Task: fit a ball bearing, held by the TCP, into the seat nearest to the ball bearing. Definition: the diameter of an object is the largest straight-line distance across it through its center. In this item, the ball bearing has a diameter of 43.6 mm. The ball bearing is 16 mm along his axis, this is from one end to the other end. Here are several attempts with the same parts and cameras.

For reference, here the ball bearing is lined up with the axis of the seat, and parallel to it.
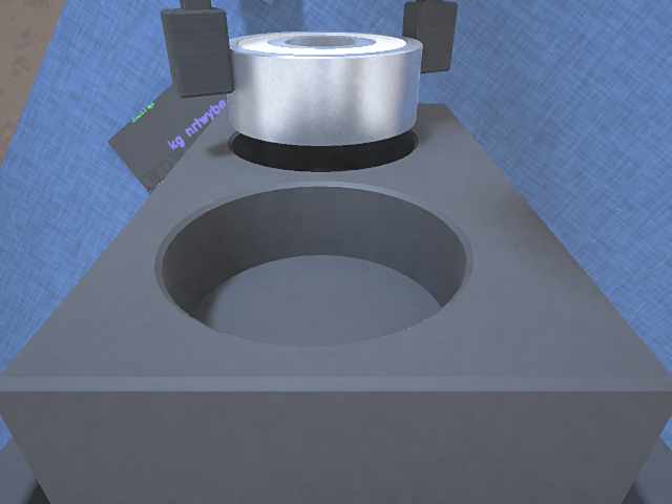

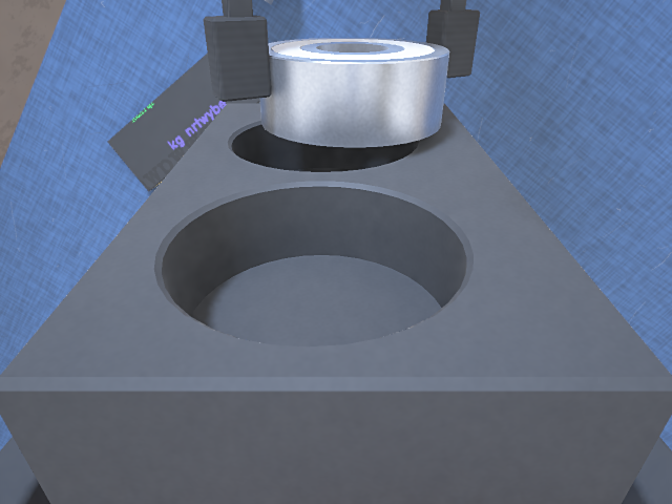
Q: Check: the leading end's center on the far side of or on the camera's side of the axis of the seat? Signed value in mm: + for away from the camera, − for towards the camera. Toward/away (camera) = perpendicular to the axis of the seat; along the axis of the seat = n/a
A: 3.4
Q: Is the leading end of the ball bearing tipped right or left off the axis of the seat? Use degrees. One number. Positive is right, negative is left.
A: 0
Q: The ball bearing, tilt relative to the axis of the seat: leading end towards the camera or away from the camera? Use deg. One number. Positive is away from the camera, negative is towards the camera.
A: -1
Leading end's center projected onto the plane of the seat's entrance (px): (350,133)

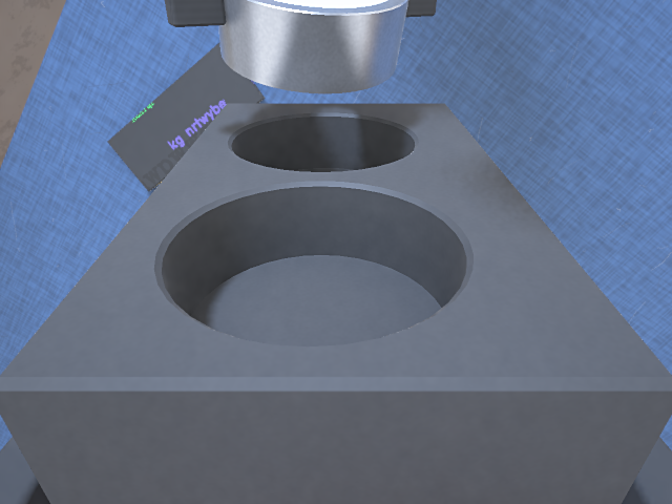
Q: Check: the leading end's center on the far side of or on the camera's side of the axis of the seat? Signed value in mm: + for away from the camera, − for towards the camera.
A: 14.1
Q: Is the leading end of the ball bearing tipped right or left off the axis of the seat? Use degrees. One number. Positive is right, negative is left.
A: -5
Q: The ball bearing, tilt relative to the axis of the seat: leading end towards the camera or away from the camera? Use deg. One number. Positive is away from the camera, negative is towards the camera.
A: 13
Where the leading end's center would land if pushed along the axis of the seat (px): (311,121)

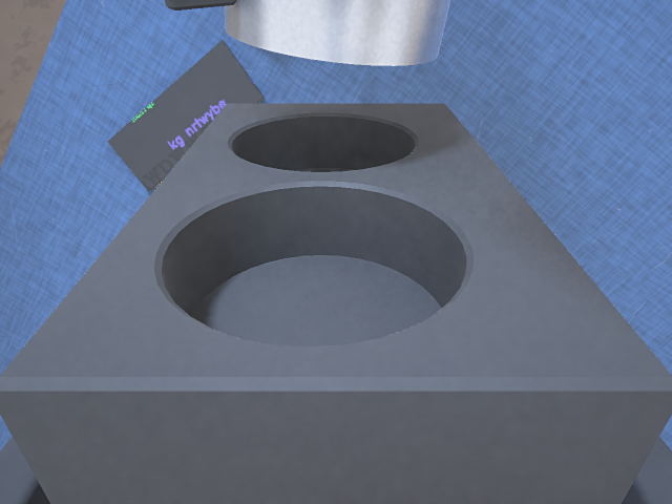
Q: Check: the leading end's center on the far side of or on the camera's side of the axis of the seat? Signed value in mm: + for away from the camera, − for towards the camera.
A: -6.1
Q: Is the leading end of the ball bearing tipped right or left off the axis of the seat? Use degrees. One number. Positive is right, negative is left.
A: -6
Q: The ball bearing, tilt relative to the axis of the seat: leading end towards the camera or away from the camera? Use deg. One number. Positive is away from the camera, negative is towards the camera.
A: 3
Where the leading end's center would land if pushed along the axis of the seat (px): (333,145)
